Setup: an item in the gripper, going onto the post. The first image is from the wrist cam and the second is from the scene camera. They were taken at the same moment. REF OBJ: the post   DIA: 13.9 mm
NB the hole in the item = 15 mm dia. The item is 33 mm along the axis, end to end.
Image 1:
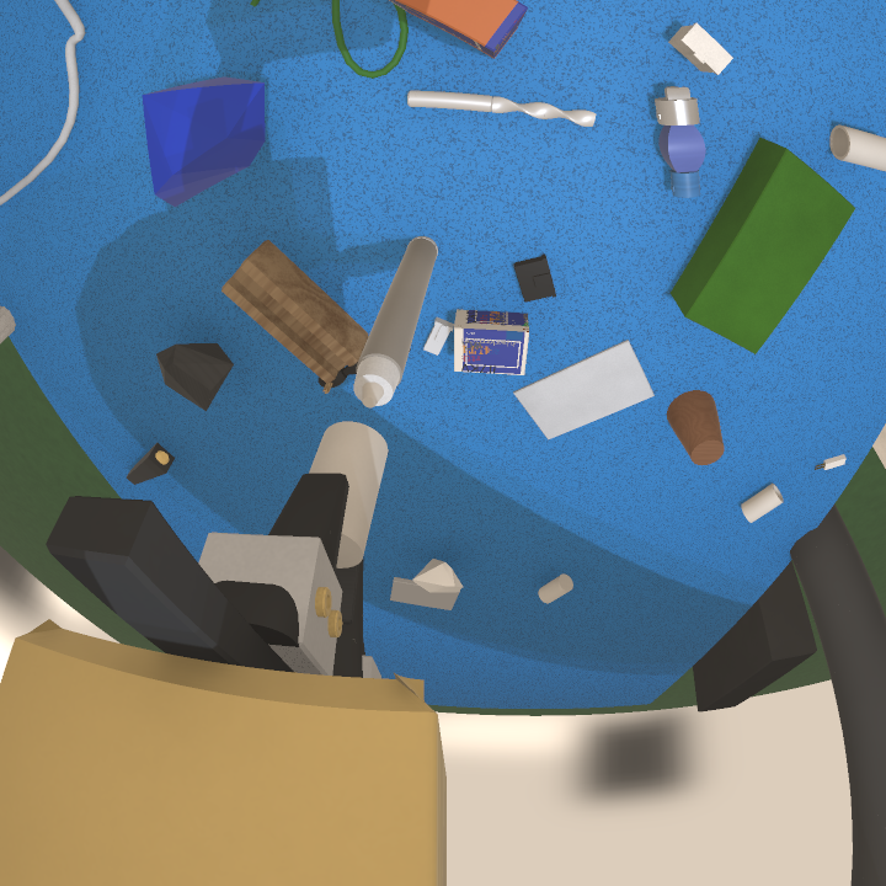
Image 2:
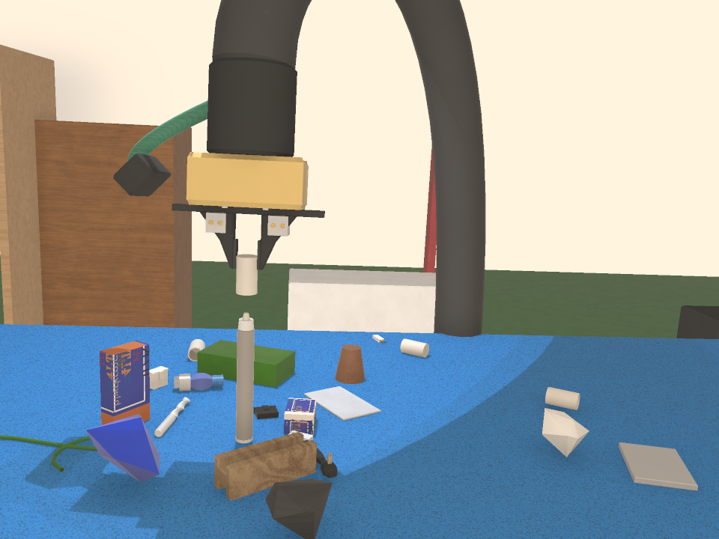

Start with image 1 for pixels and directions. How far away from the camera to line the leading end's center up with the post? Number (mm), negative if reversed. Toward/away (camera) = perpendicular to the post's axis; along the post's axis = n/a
0.0

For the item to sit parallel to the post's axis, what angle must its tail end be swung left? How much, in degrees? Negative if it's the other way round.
0
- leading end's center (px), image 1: (355, 445)
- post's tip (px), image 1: (369, 402)
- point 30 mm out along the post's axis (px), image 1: (344, 478)
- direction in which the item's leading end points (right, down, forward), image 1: [0.10, -0.71, 0.70]
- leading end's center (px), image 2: (246, 293)
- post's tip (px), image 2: (246, 313)
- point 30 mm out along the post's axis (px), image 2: (246, 279)
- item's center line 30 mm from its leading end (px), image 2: (247, 259)
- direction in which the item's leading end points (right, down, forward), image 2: [-0.05, 0.98, 0.20]
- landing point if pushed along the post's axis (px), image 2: (246, 313)
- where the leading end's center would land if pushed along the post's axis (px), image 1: (369, 402)
